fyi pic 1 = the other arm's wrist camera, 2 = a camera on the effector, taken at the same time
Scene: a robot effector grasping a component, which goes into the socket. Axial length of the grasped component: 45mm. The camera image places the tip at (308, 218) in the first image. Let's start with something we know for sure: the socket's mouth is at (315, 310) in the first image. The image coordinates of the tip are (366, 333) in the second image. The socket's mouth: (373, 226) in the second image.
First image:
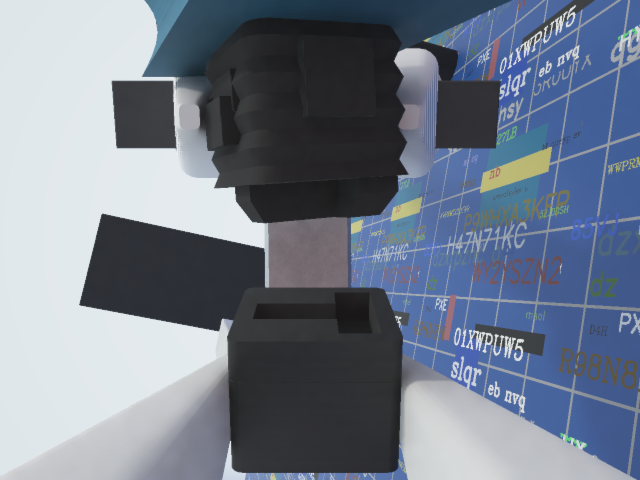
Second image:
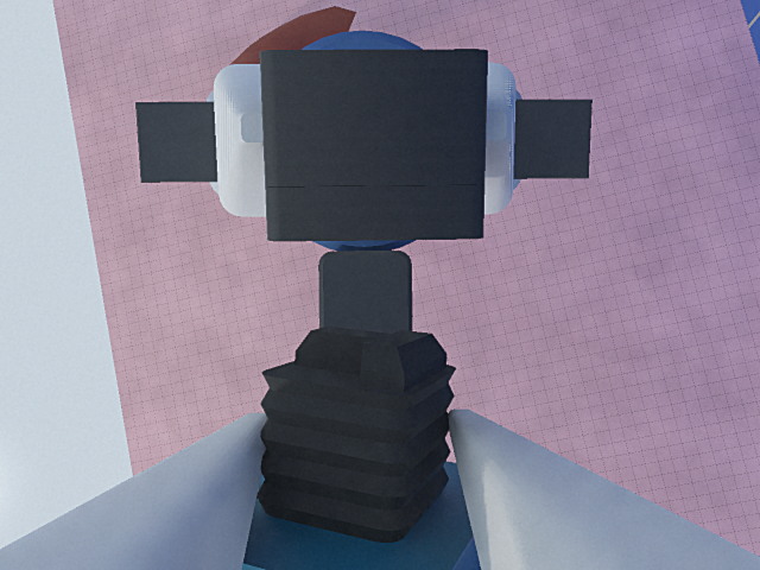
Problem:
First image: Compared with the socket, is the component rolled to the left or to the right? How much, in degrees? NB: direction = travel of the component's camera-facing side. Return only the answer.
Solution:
right, 24.2°
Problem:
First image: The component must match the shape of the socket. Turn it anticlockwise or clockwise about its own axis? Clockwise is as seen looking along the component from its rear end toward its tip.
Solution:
clockwise
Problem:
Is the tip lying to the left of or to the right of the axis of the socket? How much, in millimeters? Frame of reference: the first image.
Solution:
left, 1.2 mm
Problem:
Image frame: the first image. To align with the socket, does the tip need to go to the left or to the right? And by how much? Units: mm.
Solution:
right, 1.2 mm
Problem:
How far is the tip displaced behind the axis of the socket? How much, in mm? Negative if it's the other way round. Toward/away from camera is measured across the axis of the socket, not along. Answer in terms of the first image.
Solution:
-6.6
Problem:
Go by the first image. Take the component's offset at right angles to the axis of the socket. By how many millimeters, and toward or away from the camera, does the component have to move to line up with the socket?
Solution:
6.6 mm away from the camera.
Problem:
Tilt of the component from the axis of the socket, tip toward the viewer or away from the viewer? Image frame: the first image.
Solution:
toward
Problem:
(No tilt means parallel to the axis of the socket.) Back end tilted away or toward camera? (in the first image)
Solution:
away
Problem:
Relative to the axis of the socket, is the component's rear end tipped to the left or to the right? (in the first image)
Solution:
left
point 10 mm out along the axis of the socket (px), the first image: (315, 259)
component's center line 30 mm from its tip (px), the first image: (295, 36)
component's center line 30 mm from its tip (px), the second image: (356, 507)
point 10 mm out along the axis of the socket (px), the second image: (373, 290)
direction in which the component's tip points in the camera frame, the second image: [0.06, -1.00, -0.07]
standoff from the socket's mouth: 18.9 mm
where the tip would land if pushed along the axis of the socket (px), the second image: (365, 221)
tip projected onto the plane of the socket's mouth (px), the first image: (308, 323)
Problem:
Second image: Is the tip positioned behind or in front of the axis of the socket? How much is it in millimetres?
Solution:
behind, 6.6 mm
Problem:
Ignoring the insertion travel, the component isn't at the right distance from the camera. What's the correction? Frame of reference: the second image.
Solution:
Bring it closer to the camera.
